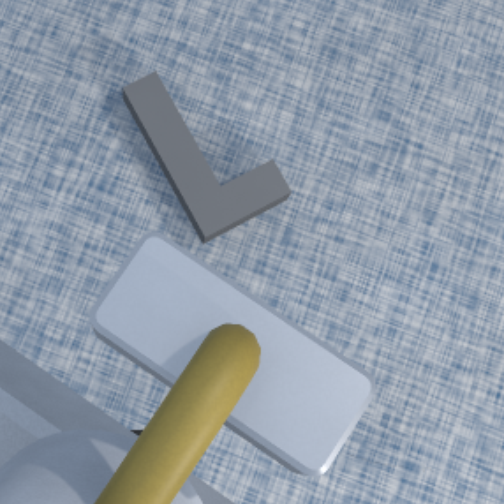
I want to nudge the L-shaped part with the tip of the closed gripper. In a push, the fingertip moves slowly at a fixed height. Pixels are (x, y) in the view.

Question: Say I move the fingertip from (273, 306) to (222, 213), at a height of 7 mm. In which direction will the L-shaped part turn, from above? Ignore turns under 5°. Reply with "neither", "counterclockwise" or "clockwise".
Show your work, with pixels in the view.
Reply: In the view, it goes mostly up.
The center of mass is at (198, 166).
The push's line passes through the center of mass.
Pushing up, through the center of mass, slides it with almost no turn.
Answer: neither
